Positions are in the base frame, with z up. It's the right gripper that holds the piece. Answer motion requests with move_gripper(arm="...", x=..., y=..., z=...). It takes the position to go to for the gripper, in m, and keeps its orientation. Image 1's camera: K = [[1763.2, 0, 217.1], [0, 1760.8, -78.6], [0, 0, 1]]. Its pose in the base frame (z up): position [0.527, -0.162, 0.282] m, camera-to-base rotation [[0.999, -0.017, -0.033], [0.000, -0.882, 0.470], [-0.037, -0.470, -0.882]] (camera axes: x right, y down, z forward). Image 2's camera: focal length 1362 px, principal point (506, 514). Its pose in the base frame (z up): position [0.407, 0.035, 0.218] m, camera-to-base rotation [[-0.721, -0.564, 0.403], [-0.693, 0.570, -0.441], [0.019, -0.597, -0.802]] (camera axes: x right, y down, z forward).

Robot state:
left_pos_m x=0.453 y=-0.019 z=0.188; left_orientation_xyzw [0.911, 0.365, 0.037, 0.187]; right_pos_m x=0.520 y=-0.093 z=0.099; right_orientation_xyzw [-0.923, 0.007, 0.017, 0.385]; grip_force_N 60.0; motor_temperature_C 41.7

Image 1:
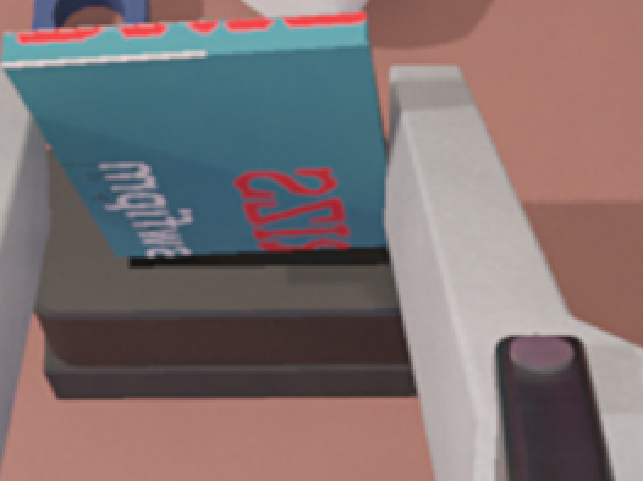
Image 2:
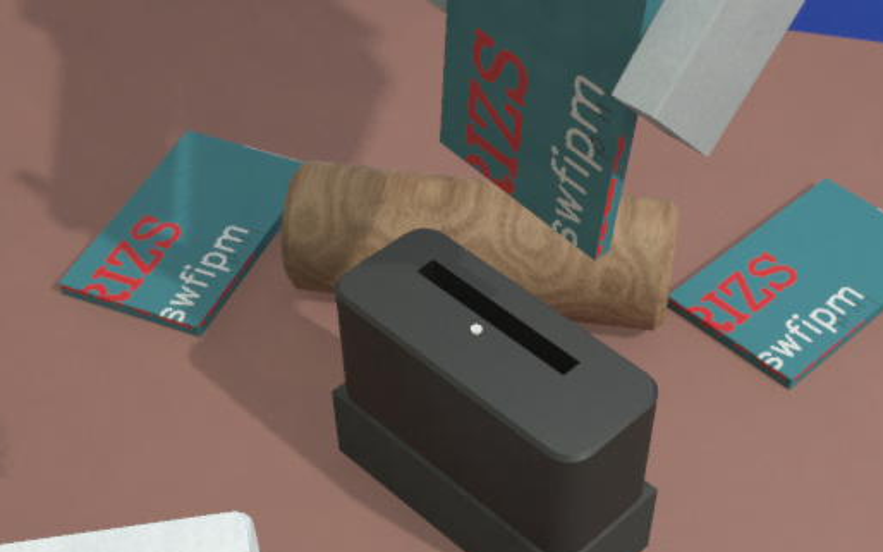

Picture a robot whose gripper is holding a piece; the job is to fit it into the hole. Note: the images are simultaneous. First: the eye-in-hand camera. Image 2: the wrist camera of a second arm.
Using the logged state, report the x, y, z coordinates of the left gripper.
x=0.453 y=-0.019 z=0.188
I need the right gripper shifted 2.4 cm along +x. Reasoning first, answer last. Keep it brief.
Now at x=0.520 y=-0.093 z=0.099
Move by x=0.024 y=0.000 z=0.000
x: 0.520 + 0.024 = 0.544
y: -0.093 + 0.000 = -0.093
z: 0.099 + 0.000 = 0.099
=> move_gripper(arm="right", x=0.544, y=-0.093, z=0.099)
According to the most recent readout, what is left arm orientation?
[0.911, 0.365, 0.037, 0.187]
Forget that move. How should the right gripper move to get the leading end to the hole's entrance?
move_gripper(arm="right", x=0.520, y=-0.087, z=0.076)
